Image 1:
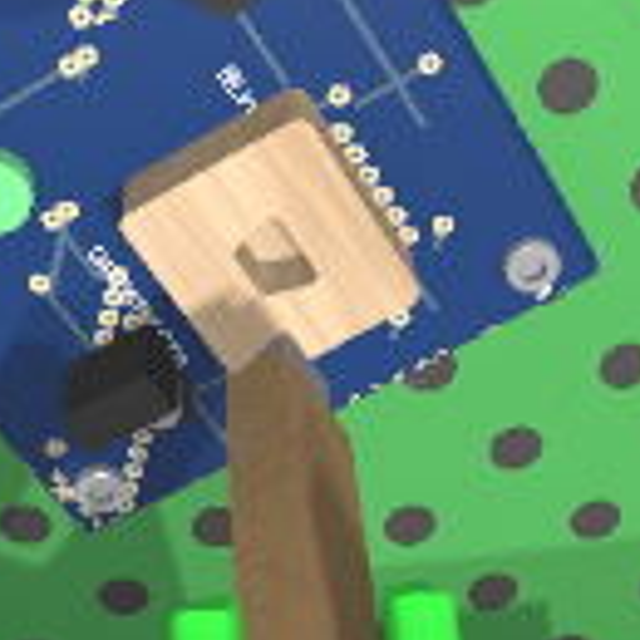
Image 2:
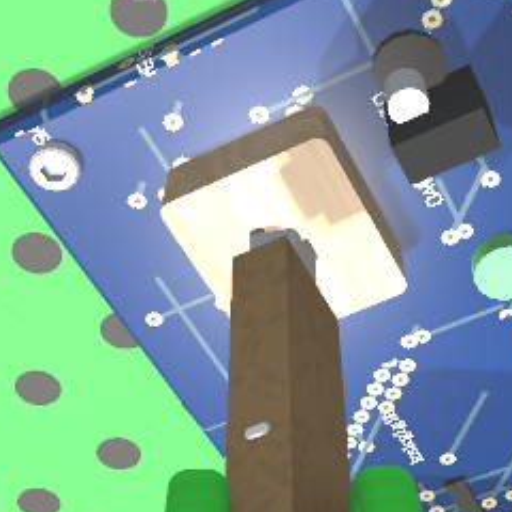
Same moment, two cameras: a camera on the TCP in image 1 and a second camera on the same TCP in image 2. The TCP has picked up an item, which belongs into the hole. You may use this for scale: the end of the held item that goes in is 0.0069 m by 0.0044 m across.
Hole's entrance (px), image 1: (273, 261)
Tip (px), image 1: (285, 368)
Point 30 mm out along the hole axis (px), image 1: (295, 479)
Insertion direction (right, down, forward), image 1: [-0.05, -0.44, 0.90]
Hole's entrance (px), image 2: (286, 250)
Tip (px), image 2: (285, 253)
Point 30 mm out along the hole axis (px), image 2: (290, 459)
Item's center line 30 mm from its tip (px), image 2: (291, 484)
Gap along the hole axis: 8.3 mm
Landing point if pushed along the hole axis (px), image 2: (284, 205)
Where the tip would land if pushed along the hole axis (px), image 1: (280, 314)
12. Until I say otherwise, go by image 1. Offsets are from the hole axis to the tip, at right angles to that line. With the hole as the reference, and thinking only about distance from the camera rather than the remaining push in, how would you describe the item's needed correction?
Closer to the camera
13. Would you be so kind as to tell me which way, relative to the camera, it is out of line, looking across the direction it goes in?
Away from the camera
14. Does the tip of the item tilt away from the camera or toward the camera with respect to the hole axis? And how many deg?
0 degrees
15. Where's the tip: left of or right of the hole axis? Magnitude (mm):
Right, 0.1 mm
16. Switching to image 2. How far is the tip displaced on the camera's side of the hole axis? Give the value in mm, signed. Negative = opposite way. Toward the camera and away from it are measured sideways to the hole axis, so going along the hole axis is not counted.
5.6
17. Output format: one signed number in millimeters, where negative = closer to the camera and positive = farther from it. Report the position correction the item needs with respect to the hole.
5.6
